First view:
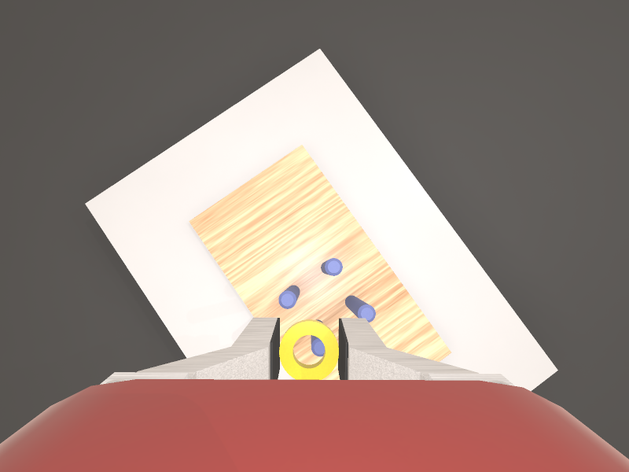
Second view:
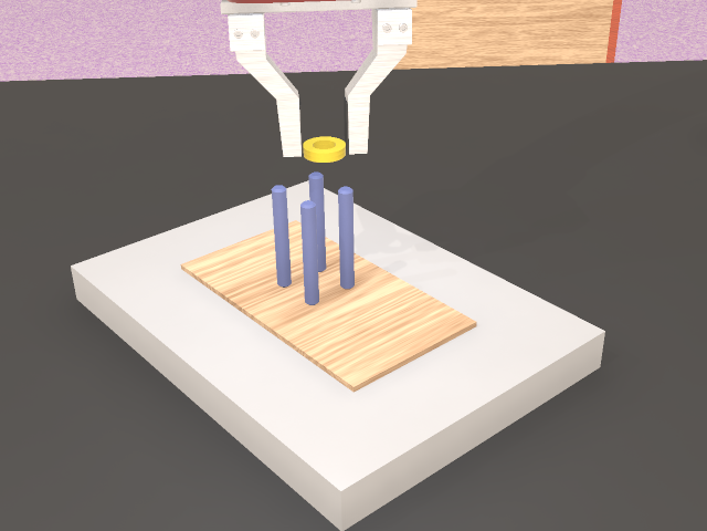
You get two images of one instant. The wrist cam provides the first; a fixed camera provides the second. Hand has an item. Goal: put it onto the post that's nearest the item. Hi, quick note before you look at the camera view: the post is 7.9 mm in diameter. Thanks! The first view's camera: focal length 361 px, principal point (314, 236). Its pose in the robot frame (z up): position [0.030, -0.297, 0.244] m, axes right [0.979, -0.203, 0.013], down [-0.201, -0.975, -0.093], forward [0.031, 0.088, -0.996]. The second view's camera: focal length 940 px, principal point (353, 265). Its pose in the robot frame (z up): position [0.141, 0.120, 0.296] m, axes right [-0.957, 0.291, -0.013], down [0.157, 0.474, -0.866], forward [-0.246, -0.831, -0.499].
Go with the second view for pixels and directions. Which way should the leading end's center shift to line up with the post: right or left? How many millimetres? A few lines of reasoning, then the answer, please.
Leading end at (324, 154), post at (315, 174)
Gap along the axis ≈ 12.2 mm
Pushed straight on, it lands at (325, 175)
Its miss has a component of 9.1 px right
Scale that way ≈ 1.86 px/mm
Offset = 9.1 / 1.86 = 4.9 mm
Final answer: Left, 4.9 mm
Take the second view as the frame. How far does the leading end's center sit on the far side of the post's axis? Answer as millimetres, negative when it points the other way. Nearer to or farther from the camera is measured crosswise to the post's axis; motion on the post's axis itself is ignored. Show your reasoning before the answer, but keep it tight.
The second view: leading end at (324, 154), post at (315, 174)
The first view: leading end at (309, 348), post at (320, 347)
Let g be the gap along the axis, d the offset away from the second view's camera, and s the offset to the right in the second view
s ≈ 4.9 mm
In the second view it looks 10.2 mm out along the axis: 0.91 g + 0.41 d = 10.2
In the first view it looks -0.4 mm out along the axis: 0.21 g + 0.96 d - 0.18 s = -0.4
Solving: g = 12.2 mm, d = -2.2 mm
Final answer: -2.2
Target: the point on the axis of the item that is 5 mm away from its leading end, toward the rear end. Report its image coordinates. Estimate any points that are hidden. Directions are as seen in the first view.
(309, 351)
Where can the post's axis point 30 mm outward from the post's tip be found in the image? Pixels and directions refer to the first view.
(322, 366)
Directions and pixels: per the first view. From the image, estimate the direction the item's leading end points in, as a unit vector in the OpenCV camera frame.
[-0.01, 0.09, 1.00]
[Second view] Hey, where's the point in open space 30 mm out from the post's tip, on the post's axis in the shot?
(314, 121)
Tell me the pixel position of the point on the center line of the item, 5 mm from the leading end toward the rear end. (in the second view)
(324, 145)
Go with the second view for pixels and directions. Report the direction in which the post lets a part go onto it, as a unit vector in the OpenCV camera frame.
[0.01, 0.87, 0.50]
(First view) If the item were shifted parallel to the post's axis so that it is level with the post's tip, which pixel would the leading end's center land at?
(309, 342)
